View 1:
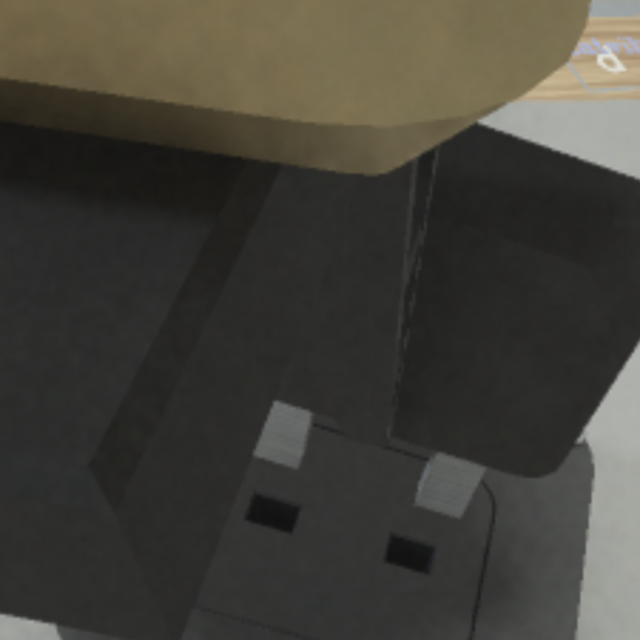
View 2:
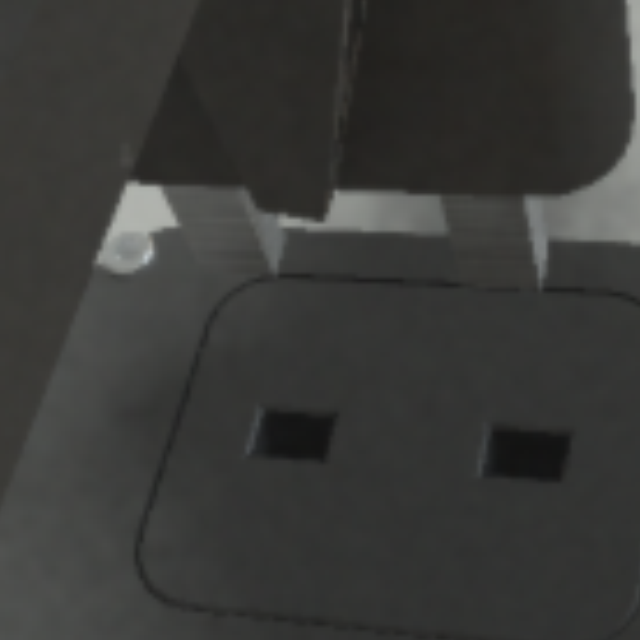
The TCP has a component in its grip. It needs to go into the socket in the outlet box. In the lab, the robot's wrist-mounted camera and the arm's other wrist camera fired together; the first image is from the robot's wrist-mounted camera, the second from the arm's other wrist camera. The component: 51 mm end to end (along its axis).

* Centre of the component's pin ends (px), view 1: (359,477)
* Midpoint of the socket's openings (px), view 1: (343,532)
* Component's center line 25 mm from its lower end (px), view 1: (401,349)
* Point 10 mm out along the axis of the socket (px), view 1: (354,499)
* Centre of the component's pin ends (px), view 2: (373,264)
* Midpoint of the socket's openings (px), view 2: (405,442)
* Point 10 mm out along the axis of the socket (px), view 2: (386,382)
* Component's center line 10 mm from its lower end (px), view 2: (347,187)
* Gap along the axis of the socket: 22 mm
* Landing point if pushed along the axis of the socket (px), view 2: (416,406)
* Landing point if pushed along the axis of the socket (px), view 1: (334,553)
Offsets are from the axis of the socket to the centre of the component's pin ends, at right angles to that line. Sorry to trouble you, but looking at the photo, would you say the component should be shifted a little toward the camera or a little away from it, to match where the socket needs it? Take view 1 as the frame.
away
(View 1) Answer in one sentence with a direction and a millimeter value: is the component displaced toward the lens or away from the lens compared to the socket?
It is displaced 4 mm toward the lens.
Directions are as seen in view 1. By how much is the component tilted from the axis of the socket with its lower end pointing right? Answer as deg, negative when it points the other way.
0
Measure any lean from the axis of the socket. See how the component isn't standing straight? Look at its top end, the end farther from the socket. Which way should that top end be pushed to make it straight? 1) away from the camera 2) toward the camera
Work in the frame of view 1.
2
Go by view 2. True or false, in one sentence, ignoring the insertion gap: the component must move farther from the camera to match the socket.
False, it must not move farther from the camera.
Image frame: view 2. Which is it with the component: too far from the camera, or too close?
Too far from the camera, 3 mm.
